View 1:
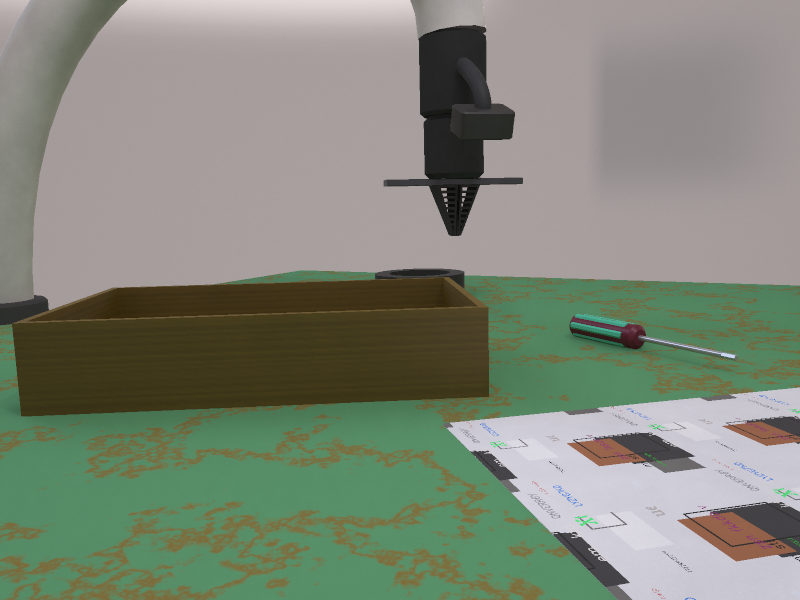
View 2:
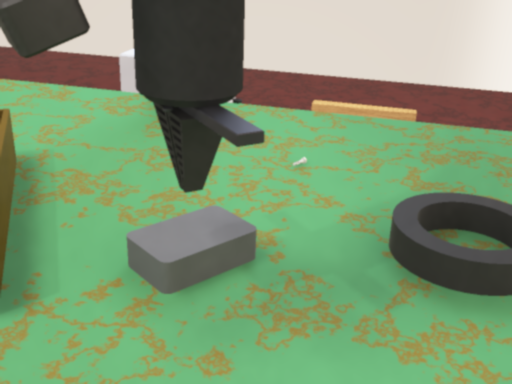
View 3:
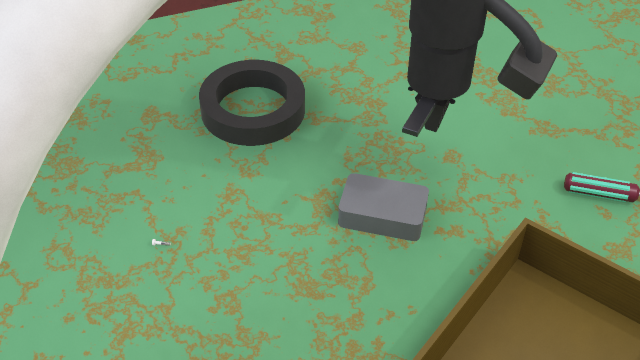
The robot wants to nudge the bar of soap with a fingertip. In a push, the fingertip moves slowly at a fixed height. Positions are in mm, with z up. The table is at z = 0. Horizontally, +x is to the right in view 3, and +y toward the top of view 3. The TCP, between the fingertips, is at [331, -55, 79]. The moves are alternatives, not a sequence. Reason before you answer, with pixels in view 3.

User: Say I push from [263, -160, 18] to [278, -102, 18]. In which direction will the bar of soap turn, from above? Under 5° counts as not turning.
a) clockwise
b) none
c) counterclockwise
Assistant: Center of mass: [383, 206]
Path: [358, 259] to [372, 210]
Looking along the push, its line passes 8 mm left of the center of mass.
Pushing on the left turns it clockwise.
Answer: a

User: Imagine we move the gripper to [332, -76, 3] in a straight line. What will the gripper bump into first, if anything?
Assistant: Path of the gripper's tip: [432, 127] to [427, 200]
Height above the table: 79 mm to 3 mm
After 62 mm, a finger hits the bar of soap at [425, 186].
Answer: The bar of soap
